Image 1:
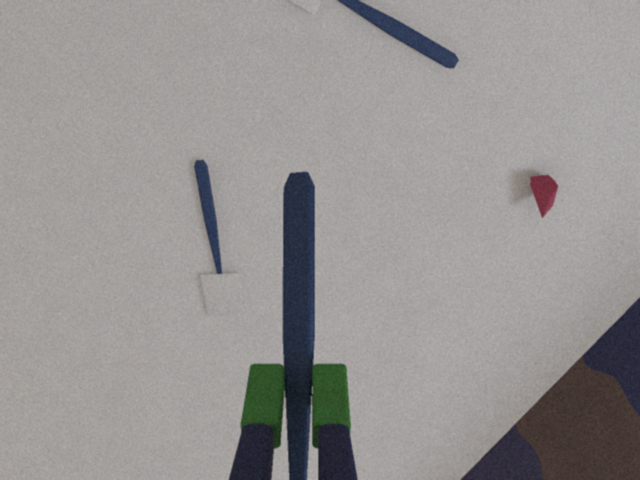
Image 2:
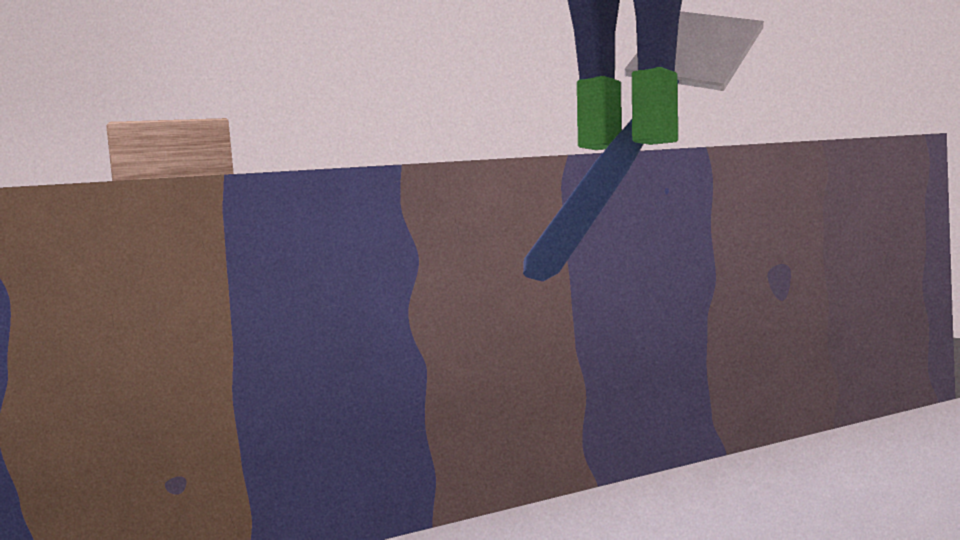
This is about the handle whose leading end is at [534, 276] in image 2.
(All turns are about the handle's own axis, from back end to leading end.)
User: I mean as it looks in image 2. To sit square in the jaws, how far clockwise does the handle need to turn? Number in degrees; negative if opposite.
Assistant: -18
